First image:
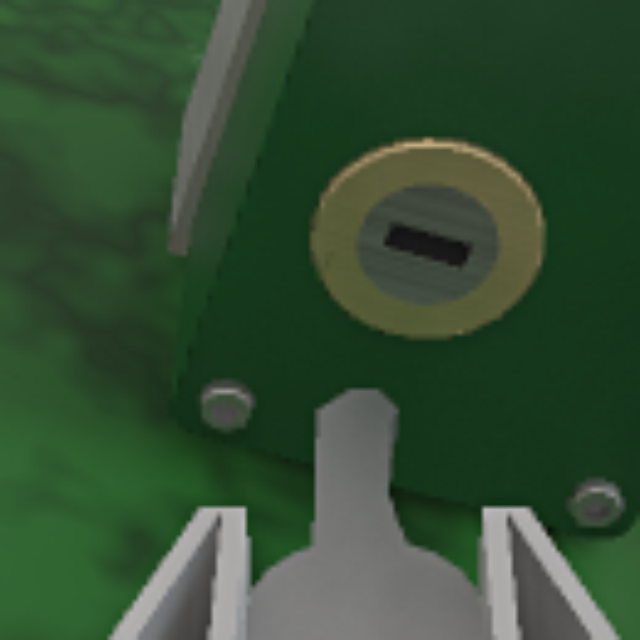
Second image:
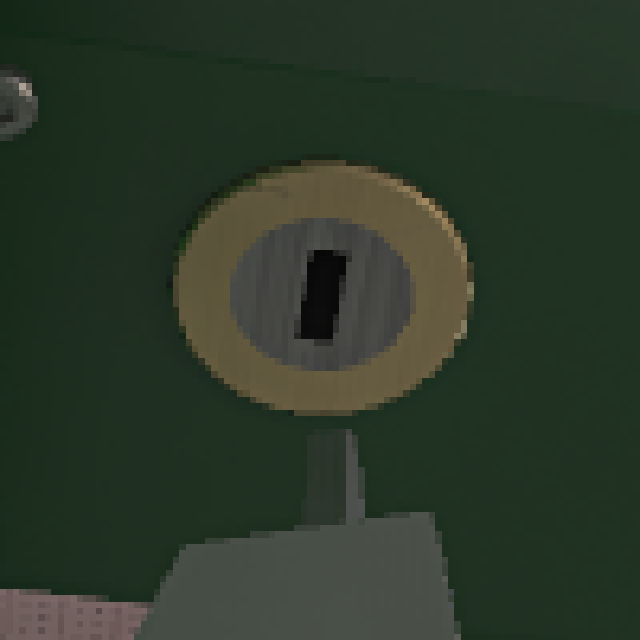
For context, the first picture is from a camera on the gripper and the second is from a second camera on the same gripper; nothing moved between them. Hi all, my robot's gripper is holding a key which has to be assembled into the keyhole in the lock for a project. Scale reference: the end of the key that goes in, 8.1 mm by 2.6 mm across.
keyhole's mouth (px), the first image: [428, 245]
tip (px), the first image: [364, 401]
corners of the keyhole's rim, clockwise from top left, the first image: [392, 221], [473, 245], [463, 268], [382, 245]
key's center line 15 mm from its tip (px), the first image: [364, 512]
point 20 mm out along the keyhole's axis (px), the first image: [433, 365]
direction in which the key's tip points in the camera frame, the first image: [0.00, -0.60, 0.80]
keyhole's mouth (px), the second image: [321, 295]
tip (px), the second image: [337, 452]
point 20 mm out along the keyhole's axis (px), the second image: [319, 453]
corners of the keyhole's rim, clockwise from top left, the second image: [310, 247], [348, 252], [332, 342], [295, 338]
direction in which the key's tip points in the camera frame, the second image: [0.00, -0.60, 0.80]
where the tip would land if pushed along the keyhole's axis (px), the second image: [338, 222]
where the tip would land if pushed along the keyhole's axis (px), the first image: [364, 224]

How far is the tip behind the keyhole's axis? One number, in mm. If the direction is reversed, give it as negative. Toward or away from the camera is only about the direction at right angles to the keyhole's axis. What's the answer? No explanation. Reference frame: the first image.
-2.6

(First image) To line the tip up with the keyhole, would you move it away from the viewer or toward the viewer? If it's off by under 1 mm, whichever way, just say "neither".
away

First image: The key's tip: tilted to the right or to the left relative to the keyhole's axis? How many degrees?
0°

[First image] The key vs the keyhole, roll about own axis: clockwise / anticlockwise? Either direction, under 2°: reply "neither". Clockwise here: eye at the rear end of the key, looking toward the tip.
anticlockwise

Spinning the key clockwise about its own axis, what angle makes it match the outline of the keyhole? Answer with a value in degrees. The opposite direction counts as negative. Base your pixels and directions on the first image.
19
